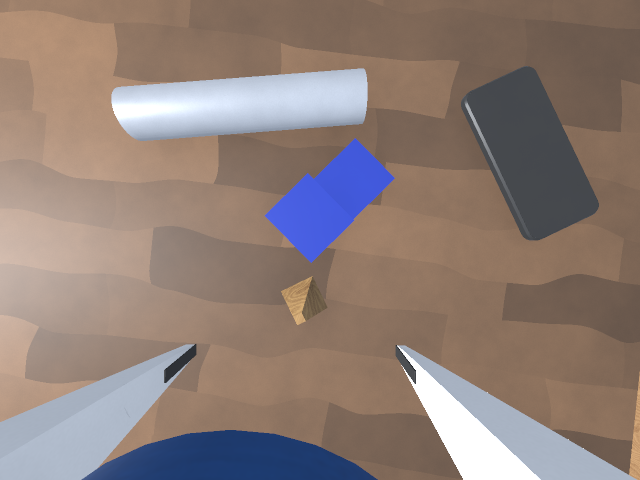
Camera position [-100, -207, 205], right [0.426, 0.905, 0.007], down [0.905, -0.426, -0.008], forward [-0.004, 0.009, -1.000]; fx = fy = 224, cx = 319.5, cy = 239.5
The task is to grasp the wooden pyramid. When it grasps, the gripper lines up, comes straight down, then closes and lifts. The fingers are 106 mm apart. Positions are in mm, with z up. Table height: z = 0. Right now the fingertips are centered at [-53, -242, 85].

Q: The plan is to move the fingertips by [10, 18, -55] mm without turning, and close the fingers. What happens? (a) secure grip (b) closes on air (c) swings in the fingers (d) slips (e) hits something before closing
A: d

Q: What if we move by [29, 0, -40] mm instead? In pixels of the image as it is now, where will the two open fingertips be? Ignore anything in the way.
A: [244, 359] and [393, 360]

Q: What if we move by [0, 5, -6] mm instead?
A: [210, 340] and [400, 341]
